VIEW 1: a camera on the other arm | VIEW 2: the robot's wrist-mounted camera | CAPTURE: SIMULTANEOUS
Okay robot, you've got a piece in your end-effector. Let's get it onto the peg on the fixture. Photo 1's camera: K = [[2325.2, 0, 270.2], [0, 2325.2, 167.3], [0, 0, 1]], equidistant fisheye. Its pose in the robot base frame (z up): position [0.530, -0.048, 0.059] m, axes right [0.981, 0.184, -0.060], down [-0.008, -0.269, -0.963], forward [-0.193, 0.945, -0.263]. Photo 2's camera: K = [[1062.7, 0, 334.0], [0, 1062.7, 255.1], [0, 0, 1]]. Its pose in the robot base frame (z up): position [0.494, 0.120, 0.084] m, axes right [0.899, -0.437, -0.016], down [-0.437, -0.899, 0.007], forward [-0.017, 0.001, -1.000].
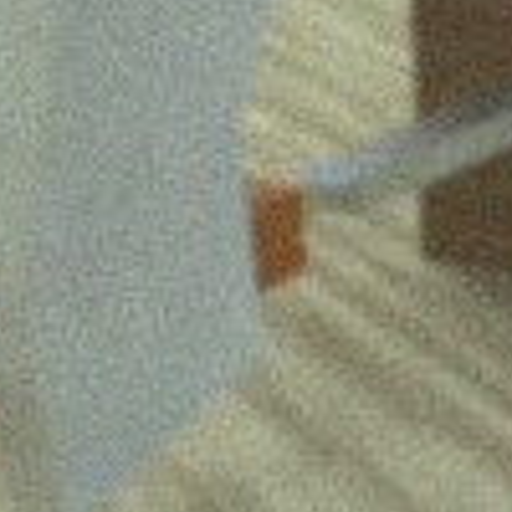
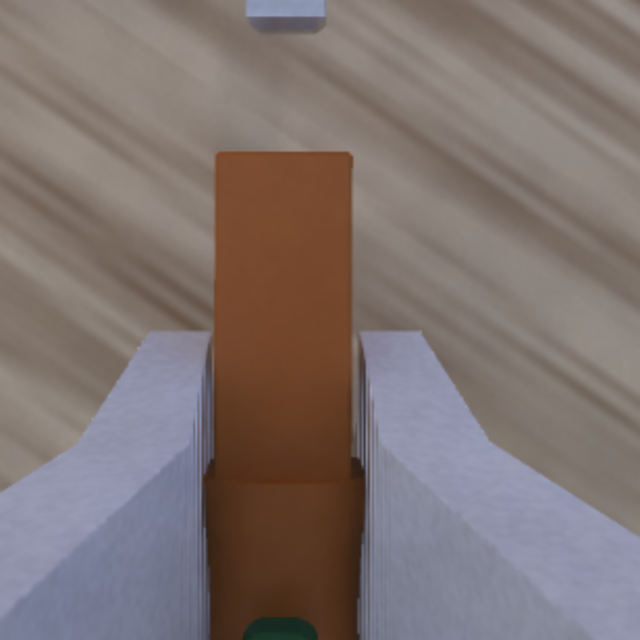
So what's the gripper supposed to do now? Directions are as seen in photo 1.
It's lined up and straight, so push it straight on.

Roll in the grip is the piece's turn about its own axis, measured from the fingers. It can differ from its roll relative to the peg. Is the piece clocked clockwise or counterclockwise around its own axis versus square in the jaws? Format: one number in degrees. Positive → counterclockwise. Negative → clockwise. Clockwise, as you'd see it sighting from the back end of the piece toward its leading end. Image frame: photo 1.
4

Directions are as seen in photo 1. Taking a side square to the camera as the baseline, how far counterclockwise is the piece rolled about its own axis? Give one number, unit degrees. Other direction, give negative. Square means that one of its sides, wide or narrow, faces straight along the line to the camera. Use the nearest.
-26
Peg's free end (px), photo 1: (323, 194)
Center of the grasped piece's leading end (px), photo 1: (258, 221)
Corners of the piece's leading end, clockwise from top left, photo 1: (207, 170), (304, 184), (309, 273), (213, 256)
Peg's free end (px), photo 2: (286, 32)
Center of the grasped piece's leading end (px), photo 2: (286, 155)
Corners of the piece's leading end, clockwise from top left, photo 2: (213, 150), (352, 151), (352, 159), (226, 159)
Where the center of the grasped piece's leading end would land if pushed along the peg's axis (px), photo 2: (286, 31)
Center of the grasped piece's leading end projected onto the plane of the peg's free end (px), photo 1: (323, 192)
